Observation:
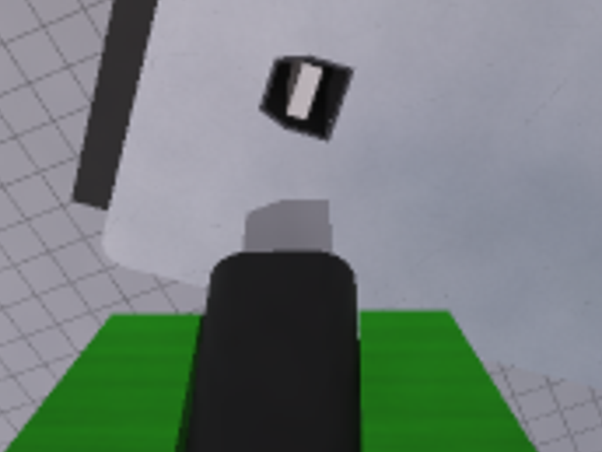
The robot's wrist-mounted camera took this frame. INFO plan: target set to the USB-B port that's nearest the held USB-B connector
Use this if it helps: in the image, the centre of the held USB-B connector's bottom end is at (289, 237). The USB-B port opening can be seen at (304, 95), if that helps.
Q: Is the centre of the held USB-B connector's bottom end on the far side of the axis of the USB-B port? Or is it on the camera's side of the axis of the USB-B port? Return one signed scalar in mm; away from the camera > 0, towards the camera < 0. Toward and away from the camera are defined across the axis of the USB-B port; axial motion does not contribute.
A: +0.2
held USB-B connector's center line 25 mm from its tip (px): (279, 426)
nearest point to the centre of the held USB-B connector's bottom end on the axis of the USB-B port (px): (296, 236)

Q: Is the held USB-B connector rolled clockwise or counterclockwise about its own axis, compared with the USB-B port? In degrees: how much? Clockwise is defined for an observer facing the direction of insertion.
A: counterclockwise, 18.9 degrees

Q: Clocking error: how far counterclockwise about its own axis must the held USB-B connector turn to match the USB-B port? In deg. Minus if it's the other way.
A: -18.9

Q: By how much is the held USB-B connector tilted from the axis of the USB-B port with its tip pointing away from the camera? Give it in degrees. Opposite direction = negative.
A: +0.2
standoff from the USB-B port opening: 28.2 mm
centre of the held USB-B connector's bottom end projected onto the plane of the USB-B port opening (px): (298, 96)
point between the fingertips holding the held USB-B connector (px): (283, 354)
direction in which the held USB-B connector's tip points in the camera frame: [-0.02, -0.60, 0.80]
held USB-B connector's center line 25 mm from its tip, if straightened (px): (277, 427)
